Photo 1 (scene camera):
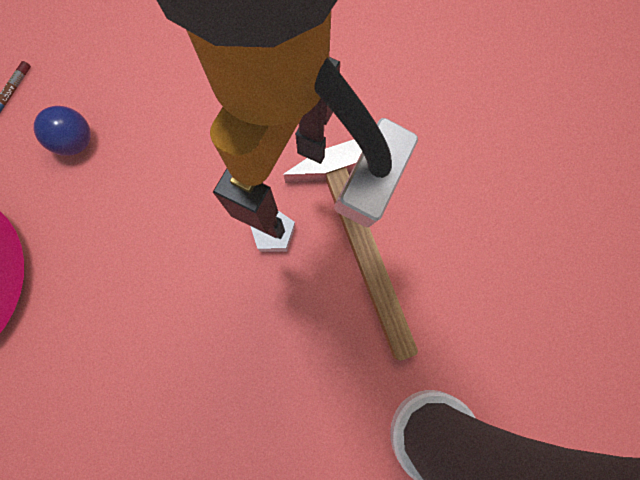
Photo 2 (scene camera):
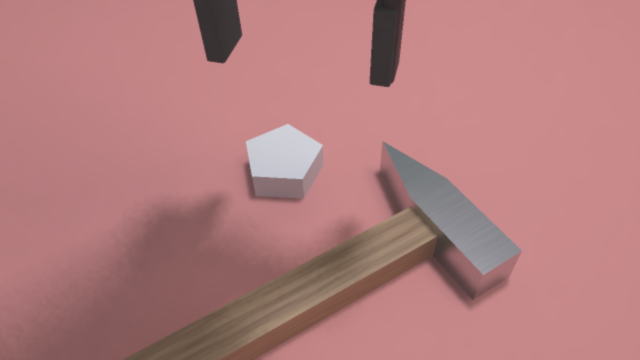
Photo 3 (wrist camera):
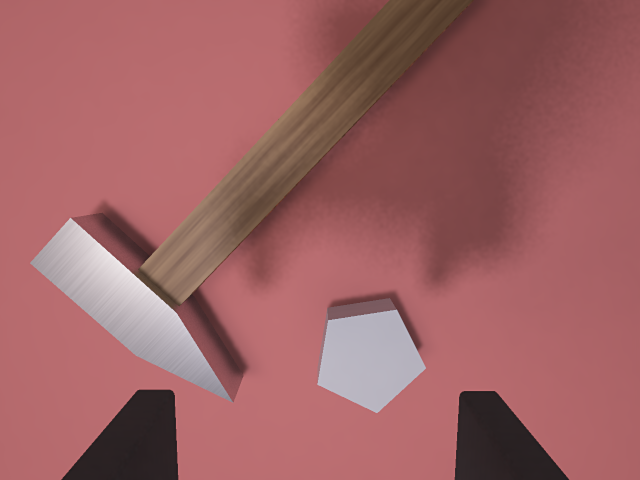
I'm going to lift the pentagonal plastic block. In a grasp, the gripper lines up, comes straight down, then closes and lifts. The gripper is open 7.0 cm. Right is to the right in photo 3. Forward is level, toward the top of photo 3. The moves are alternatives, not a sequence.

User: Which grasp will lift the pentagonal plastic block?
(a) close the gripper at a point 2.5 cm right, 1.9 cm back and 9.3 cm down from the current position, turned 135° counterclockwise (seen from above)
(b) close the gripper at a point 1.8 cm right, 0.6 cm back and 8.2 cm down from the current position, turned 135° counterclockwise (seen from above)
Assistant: (a)

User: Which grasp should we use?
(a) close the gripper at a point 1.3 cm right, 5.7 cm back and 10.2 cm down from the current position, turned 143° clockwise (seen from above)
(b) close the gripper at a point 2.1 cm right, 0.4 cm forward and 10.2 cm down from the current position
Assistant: (b)

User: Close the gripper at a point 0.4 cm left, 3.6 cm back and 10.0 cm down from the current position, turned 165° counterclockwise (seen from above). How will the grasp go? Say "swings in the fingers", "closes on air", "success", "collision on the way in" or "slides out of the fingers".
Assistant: collision on the way in
